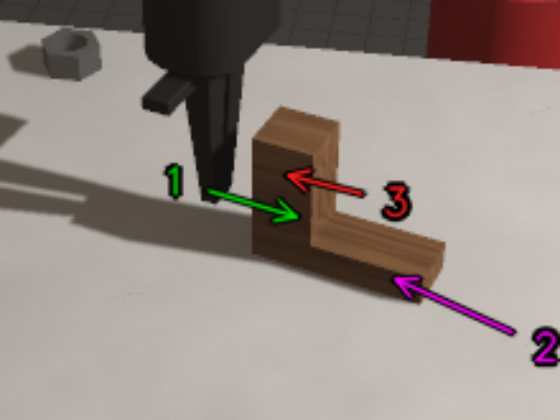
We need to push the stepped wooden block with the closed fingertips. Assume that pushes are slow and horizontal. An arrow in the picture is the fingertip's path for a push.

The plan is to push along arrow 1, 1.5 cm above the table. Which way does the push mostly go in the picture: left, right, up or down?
right

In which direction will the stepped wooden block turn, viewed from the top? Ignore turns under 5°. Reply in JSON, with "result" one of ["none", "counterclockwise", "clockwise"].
{"result": "none"}
